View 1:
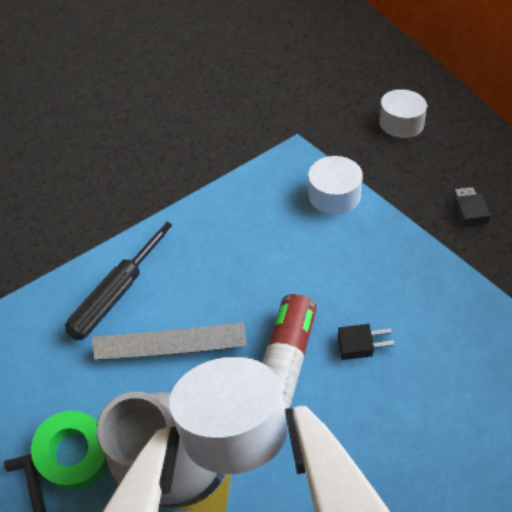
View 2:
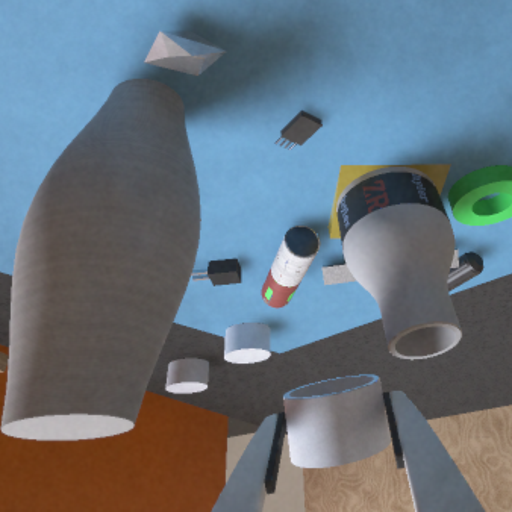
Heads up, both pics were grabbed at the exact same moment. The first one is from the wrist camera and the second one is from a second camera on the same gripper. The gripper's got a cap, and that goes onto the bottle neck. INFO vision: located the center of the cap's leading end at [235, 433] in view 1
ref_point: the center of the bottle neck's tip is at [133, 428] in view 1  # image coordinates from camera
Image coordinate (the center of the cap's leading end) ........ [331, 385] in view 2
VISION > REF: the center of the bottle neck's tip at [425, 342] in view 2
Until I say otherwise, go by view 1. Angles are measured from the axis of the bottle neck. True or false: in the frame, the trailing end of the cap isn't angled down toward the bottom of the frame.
True
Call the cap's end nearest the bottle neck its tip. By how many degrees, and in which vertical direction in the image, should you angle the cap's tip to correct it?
29° up
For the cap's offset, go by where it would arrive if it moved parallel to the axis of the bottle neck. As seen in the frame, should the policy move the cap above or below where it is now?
Above
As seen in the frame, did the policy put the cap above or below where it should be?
Below
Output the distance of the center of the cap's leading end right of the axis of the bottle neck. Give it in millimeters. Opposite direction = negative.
41
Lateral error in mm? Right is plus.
41 mm
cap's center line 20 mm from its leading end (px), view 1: [224, 396]
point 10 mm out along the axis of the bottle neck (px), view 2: [432, 366]
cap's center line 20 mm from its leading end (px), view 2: [340, 446]
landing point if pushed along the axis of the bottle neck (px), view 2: [327, 349]
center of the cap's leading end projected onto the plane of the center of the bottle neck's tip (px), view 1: [239, 439]
